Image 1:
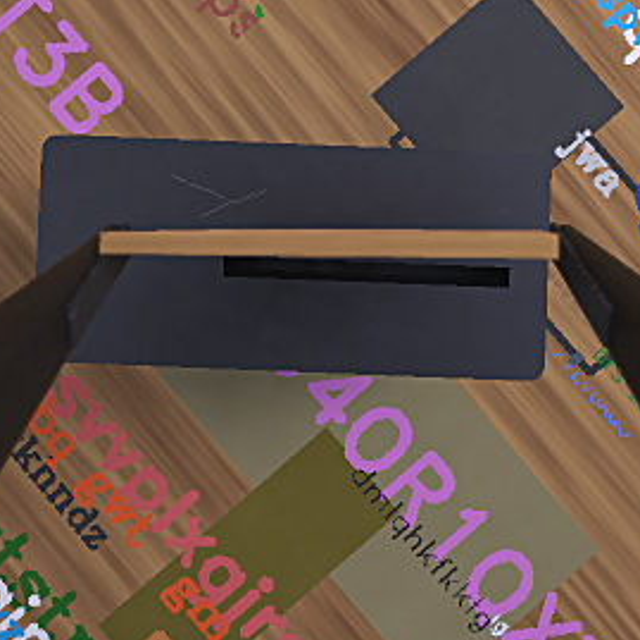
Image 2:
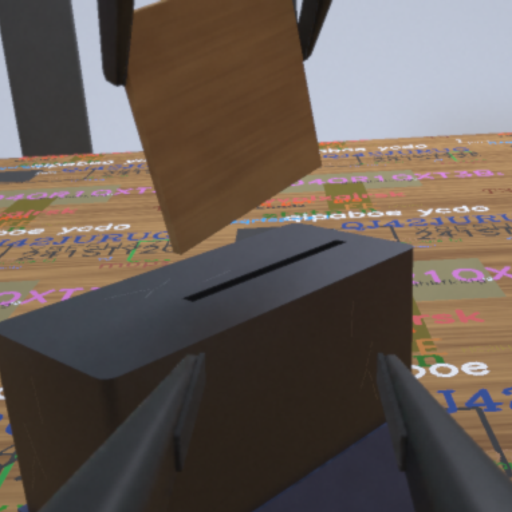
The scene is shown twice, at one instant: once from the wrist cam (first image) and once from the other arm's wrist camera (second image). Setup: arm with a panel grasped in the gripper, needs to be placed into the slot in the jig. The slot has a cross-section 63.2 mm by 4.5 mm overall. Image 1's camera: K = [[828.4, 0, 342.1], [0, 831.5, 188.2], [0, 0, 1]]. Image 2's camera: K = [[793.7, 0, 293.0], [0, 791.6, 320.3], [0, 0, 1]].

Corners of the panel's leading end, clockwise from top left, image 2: (173, 253), (314, 165), (322, 165), (181, 255)
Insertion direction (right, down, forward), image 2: [0.05, 0.92, 0.38]
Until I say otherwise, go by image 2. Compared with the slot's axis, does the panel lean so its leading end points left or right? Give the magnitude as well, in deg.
Right, 8.6°
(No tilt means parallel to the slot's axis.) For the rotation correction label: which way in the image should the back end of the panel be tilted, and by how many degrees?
Right, 8.6°
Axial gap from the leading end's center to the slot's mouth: 16.2 mm
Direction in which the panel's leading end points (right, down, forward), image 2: [0.19, 0.85, 0.50]
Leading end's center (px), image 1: (383, 237)
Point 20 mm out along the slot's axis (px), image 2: (267, 198)
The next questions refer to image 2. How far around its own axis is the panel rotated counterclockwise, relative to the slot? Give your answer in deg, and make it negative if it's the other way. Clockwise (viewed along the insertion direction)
2.3
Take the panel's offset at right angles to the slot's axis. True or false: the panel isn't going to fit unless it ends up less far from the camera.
True
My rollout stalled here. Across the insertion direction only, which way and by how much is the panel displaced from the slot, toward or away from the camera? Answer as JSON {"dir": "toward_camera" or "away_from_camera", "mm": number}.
{"dir": "away_from_camera", "mm": 7.9}
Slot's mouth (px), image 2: (271, 267)
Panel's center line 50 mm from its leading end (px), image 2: (211, 25)
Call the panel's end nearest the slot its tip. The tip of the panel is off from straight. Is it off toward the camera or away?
away
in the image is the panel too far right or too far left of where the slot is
too far left
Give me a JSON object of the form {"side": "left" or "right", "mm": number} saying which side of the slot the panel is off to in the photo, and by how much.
{"side": "left", "mm": 3.9}
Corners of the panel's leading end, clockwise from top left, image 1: (237, 229), (540, 230), (541, 245), (237, 243)
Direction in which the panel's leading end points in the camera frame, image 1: [0.20, 0.04, 0.98]
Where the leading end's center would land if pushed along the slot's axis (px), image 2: (257, 260)
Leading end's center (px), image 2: (253, 206)
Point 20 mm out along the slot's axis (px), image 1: (369, 280)
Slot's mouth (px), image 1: (366, 272)
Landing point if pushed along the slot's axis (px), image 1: (380, 234)
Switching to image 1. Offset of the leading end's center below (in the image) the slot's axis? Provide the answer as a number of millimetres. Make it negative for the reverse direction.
-8.2
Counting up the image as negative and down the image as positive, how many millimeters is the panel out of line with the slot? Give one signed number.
-8.2 mm
